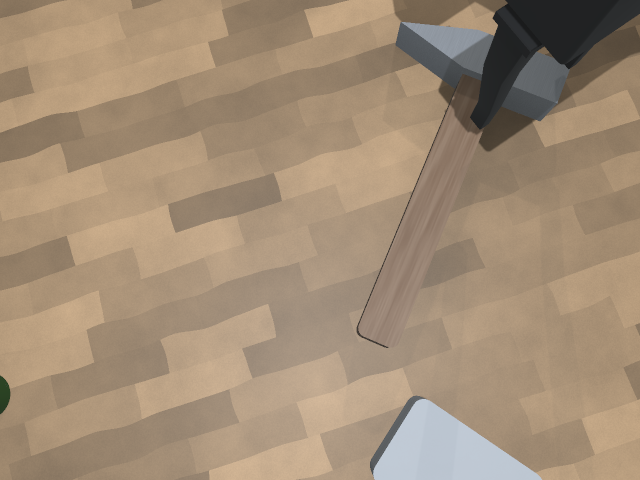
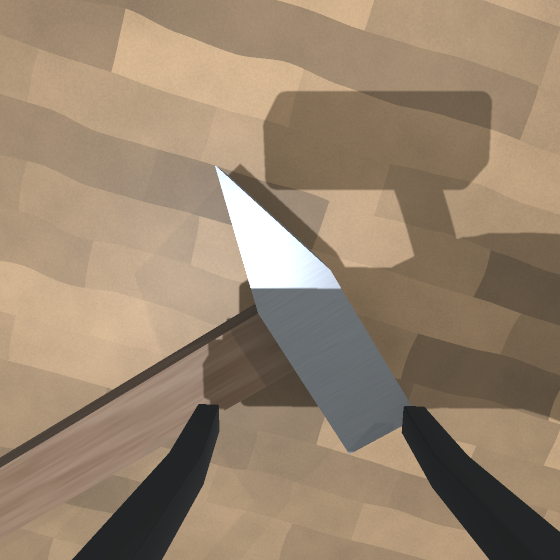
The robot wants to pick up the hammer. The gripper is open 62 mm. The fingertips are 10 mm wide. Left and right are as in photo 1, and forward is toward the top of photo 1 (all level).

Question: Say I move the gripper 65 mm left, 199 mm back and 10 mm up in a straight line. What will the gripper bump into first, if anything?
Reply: Nothing
